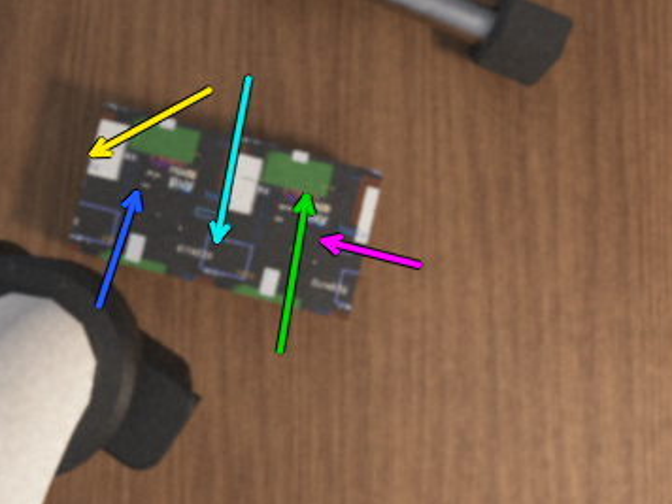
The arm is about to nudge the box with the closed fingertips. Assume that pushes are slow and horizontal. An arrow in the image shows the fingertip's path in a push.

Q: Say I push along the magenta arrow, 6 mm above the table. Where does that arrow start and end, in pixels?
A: From [418, 265] to [323, 240]

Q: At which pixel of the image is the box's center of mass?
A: [223, 213]

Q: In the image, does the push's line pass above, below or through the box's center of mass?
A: Through it

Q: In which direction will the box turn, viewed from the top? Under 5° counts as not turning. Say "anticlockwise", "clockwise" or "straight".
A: straight
